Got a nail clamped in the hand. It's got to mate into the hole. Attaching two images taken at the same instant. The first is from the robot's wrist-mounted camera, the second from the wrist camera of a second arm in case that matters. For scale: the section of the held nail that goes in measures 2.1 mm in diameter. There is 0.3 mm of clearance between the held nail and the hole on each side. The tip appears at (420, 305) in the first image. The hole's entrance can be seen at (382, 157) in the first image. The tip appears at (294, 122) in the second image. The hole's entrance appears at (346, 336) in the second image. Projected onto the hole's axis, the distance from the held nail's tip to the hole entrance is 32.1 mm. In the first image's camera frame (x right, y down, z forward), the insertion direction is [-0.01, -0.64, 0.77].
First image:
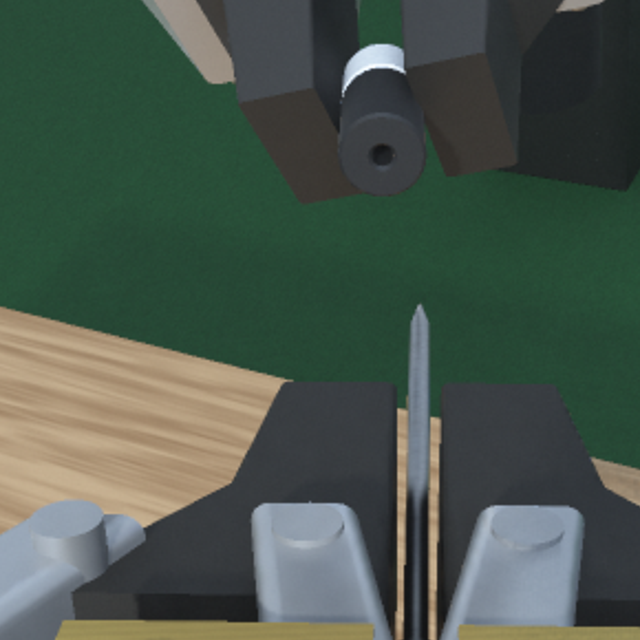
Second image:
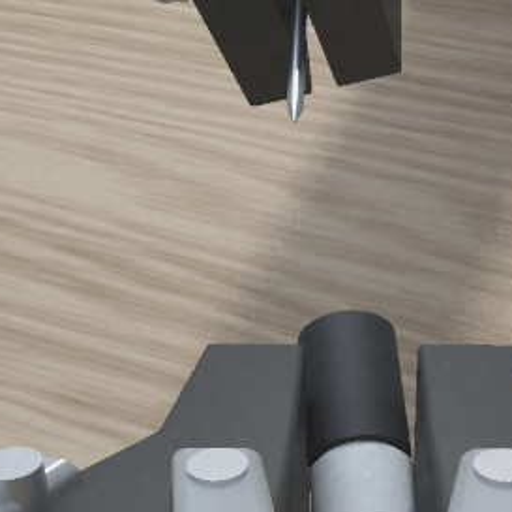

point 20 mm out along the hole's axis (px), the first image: (382, 238)
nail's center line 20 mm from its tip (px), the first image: (418, 465)
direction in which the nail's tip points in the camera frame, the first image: [0.02, -0.80, 0.60]
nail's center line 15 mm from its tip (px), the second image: (297, 55)
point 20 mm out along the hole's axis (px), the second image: (330, 188)
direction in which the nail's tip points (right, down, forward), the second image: [0.02, 0.78, -0.62]
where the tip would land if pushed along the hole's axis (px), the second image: (315, 347)
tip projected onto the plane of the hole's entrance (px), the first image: (413, 164)
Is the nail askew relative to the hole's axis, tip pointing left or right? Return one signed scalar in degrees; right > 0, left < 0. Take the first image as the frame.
2
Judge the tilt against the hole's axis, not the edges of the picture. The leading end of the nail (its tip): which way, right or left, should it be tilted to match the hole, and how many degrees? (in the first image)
Left, 2°
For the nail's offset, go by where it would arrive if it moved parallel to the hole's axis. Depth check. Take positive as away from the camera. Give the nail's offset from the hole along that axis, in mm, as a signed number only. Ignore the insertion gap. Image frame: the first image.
+1.0
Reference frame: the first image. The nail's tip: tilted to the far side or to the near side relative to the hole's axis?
near side
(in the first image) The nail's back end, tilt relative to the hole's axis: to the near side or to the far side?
far side
